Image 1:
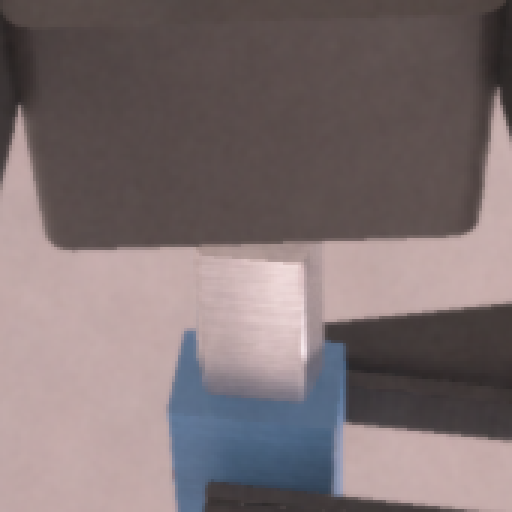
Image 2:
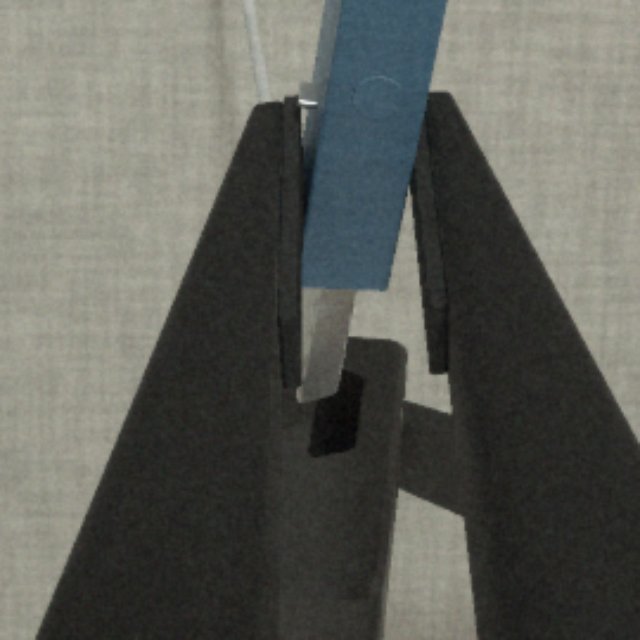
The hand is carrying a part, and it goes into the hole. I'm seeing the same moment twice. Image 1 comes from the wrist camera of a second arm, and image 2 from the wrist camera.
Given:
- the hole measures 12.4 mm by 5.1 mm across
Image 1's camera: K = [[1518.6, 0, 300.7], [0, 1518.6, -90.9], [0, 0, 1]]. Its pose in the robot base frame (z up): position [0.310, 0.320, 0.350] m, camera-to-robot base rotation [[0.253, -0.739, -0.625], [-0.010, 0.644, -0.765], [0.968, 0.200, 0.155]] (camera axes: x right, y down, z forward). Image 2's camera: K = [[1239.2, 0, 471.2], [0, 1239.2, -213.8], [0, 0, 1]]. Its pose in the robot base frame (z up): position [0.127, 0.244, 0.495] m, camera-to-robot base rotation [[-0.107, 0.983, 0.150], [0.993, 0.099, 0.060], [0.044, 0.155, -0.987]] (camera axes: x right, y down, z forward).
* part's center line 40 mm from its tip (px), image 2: [371, 58]
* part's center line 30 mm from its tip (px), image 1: [260, 454]
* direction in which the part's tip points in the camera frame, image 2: [-0.18, 0.90, 0.39]
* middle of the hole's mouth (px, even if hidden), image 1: [196, 173]
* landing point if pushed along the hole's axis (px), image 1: [249, 149]
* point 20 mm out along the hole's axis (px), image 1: [207, 317]

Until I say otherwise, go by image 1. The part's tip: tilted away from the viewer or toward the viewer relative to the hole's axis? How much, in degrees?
away, 6°
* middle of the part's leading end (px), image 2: [316, 359]

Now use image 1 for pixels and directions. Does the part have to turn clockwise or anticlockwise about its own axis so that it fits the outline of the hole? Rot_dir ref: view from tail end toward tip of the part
clockwise

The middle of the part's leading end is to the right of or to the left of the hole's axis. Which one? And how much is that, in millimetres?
right, 4.2 mm

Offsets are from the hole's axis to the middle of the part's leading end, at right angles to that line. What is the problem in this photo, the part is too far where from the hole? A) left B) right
B
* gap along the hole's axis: 12.0 mm
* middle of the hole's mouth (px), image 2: [337, 408]
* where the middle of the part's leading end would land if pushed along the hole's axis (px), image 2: [314, 438]
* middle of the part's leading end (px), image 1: [252, 240]
